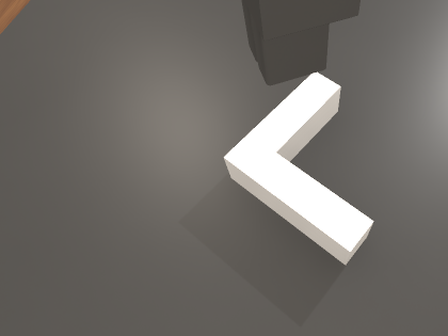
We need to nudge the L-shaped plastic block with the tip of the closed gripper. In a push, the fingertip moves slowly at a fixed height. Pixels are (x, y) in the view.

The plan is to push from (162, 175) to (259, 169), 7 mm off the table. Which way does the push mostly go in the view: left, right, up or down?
right

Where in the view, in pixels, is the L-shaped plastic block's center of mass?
(296, 163)

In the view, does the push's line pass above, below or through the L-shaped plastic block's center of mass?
Through it

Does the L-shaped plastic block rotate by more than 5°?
No
